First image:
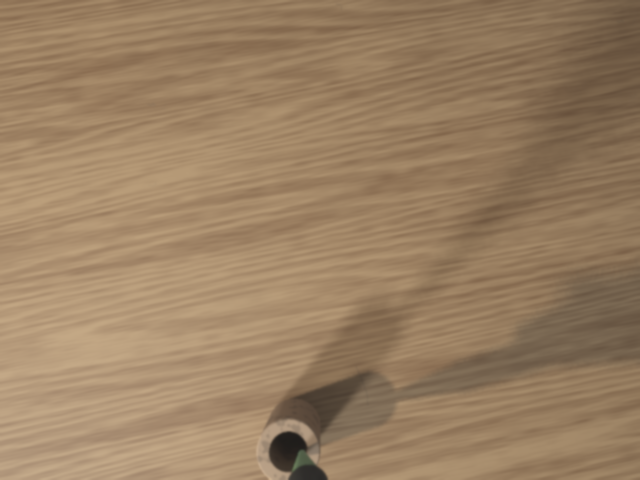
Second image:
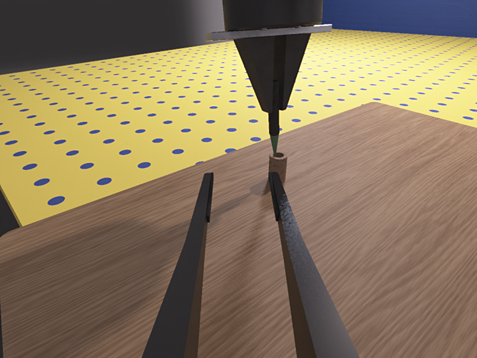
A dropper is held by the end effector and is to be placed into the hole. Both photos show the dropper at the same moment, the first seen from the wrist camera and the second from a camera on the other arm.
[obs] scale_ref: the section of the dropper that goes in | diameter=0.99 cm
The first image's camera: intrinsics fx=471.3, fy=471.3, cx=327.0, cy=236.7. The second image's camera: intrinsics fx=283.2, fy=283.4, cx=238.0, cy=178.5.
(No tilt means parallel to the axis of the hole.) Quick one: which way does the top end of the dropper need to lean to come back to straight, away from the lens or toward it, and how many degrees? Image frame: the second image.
Away from the lens, 3°
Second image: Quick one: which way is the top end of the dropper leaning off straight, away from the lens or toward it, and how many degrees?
Toward the lens, 3°
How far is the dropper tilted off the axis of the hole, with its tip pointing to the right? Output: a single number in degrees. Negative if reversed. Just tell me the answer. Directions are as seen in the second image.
5
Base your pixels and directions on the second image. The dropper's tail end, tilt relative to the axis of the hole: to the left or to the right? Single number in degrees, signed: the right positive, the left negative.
-5
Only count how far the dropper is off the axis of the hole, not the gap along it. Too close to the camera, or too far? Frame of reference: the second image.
Too close.
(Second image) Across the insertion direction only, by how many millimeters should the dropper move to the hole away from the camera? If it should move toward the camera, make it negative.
+2 mm
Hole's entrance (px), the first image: (288, 451)
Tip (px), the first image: (302, 453)
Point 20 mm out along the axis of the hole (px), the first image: (283, 474)
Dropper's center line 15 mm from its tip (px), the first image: (304, 470)
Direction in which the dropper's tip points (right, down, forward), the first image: [-0.11, 0.13, 0.99]
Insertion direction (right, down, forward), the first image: [-0.01, 0.14, 0.99]
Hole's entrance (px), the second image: (278, 154)
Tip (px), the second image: (274, 155)
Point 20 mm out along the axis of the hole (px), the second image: (279, 138)
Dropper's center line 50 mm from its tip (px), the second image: (273, 111)
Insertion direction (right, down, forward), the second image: [0.01, 0.84, 0.54]
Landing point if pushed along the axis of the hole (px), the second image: (274, 155)
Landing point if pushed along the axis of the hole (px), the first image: (302, 453)
